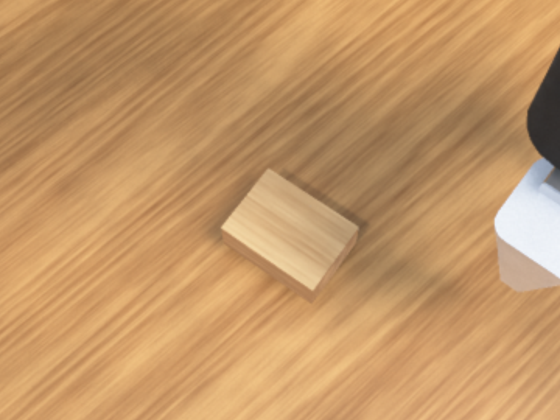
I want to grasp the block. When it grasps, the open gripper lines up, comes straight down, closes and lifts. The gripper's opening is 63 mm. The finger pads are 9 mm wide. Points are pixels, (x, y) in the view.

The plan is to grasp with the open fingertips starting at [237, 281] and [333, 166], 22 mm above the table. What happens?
The fingers miss it, and close on air.
